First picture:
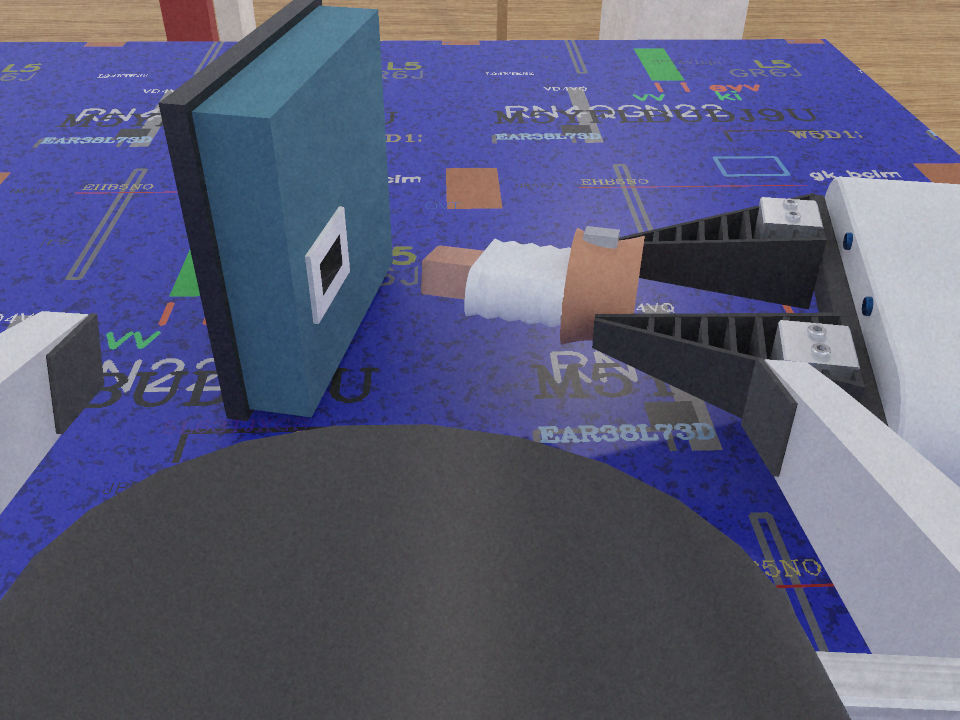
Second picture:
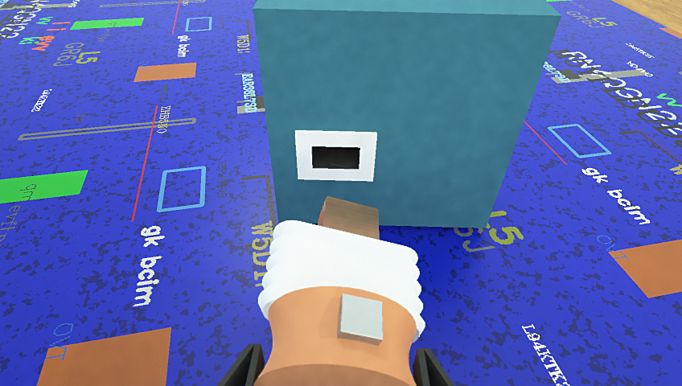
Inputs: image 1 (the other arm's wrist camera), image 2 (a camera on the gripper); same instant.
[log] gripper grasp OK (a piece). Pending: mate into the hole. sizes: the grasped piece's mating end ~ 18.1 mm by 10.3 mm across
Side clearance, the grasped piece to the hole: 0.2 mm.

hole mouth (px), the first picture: x=331, y=264
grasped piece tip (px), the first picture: x=429, y=268
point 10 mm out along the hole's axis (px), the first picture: x=363, y=267
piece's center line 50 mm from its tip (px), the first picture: x=596, y=289
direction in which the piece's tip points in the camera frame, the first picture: [-0.98, -0.14, 0.16]
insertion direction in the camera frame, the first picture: [-0.98, -0.12, 0.14]
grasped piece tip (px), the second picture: x=348, y=212
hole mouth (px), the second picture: x=335, y=158
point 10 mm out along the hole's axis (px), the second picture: x=334, y=174
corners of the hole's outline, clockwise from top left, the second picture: x=311, y=146, x=360, y=147, x=358, y=169, x=312, y=168
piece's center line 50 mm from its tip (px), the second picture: x=341, y=351
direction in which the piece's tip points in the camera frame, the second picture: [0.05, -0.67, 0.74]
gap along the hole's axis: 29 mm
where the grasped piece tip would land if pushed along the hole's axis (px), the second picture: x=348, y=160
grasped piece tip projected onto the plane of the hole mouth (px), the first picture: x=337, y=259
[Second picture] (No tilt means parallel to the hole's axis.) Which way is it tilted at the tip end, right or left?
right
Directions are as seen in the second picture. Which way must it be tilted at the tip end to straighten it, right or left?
left
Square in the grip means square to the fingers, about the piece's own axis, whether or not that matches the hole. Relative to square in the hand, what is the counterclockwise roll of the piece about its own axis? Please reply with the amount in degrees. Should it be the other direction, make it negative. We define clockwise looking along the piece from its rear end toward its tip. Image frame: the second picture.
-15.4
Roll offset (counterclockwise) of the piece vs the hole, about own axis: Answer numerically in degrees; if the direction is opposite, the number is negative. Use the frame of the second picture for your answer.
-15.4
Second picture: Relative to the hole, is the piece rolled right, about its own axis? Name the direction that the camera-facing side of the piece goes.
yes
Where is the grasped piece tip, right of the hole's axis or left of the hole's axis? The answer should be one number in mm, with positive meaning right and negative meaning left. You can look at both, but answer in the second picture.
+5
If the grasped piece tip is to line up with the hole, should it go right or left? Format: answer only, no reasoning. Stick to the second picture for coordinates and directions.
left
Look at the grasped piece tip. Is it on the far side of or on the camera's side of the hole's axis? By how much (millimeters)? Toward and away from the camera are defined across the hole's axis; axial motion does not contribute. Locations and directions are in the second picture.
far side, 1 mm
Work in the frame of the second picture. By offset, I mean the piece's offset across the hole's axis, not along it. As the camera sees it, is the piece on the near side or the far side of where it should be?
the far side
